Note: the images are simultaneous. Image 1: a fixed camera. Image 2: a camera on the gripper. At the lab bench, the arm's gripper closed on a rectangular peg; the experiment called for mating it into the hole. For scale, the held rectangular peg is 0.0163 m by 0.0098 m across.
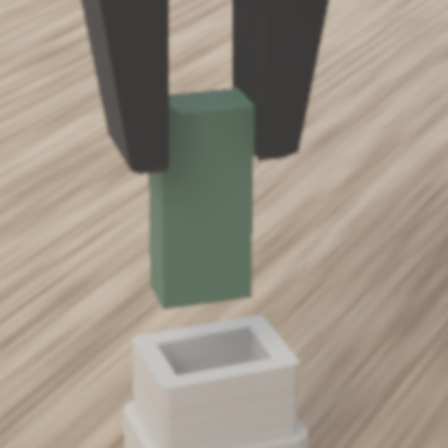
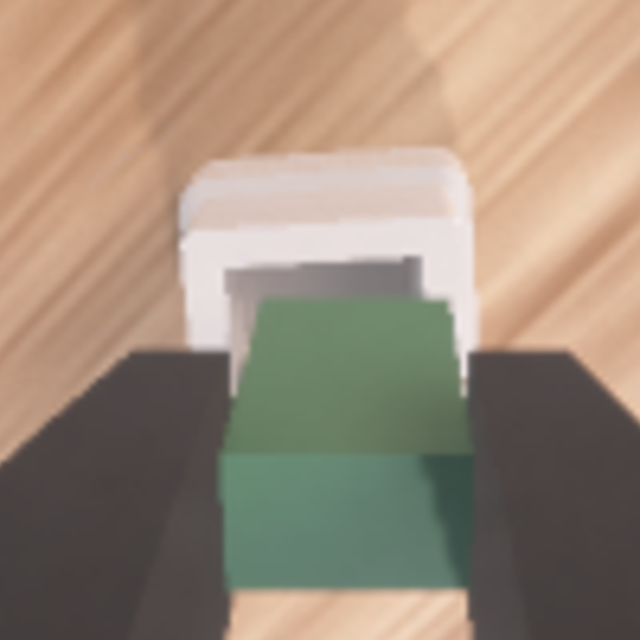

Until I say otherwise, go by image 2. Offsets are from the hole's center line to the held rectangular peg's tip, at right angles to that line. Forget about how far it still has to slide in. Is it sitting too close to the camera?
Yes
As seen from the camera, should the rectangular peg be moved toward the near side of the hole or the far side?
far
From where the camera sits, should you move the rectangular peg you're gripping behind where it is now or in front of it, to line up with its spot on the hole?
Behind
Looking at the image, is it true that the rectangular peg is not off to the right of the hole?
No
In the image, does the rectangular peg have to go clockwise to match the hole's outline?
No.
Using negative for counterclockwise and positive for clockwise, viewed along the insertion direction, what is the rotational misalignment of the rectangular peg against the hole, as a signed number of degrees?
+3.4°
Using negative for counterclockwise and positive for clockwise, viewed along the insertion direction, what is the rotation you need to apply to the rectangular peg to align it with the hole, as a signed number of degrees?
-3.4°
